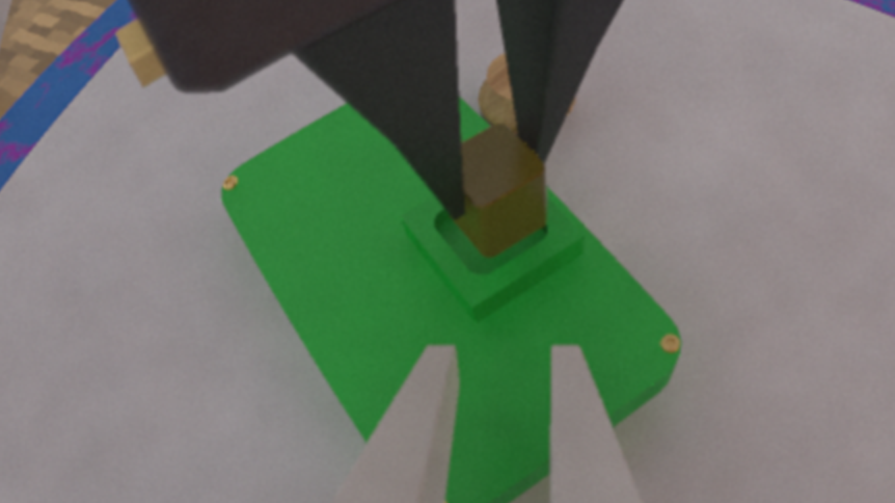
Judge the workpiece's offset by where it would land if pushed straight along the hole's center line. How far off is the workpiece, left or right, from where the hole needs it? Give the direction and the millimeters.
2.2 mm right
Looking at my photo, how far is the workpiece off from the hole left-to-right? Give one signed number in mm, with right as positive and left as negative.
+2.2 mm
